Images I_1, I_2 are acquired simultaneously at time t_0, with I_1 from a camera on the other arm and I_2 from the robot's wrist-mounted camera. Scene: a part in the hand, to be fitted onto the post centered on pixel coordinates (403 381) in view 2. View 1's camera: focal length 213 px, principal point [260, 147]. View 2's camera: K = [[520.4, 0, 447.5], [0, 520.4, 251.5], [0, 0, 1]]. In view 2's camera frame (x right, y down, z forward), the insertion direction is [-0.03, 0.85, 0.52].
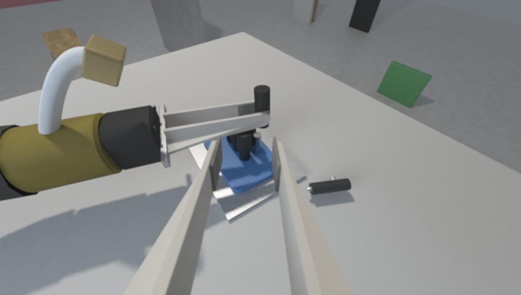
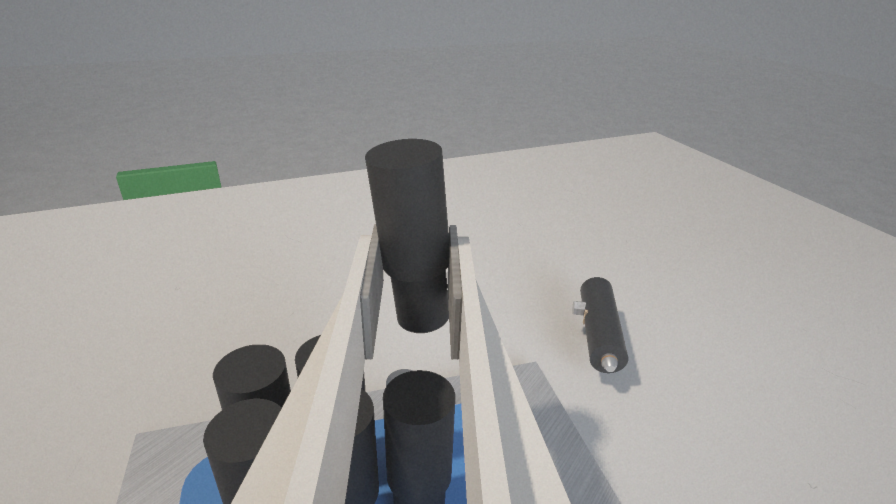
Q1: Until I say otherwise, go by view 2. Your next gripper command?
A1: Swing the part's tail end 6° right, pivoting on its bottom. Move the part 6.0 mm left and 5.2 mm towards the camera. Then push it straight on.
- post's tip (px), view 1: [257, 134]
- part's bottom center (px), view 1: [263, 125]
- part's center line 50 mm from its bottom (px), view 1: [261, 89]
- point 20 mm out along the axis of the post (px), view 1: [257, 123]
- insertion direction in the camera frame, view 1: [-0.02, 0.67, 0.75]
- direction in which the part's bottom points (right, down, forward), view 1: [0.04, 0.73, 0.69]
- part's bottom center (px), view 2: [423, 316]
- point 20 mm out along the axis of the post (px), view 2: [402, 330]
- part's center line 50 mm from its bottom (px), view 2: [404, 156]
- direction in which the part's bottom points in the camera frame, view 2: [0.07, 0.84, 0.54]
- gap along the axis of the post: 21.0 mm
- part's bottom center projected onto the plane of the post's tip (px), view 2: [423, 369]
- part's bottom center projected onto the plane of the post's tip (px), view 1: [262, 136]
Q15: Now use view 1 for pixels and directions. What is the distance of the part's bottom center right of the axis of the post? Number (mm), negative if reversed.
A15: 7.0
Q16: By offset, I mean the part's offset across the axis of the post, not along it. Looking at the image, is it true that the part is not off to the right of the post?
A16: No
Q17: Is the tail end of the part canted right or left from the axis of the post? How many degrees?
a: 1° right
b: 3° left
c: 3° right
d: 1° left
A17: b
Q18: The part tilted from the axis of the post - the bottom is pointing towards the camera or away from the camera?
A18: towards
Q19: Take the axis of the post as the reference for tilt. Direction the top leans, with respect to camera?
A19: Away from the camera.
